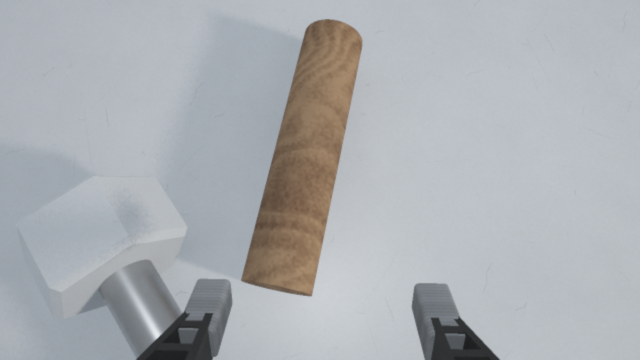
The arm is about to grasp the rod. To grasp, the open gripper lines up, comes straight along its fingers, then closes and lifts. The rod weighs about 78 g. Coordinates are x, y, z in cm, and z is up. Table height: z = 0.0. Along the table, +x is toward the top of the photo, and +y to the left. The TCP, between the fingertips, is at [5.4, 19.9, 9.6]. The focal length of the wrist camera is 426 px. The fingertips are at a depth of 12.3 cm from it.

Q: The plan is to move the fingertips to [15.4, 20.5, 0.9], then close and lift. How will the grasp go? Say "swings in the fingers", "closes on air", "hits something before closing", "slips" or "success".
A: success

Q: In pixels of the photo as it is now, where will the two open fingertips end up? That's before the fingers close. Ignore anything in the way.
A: [264, 120] and [357, 122]
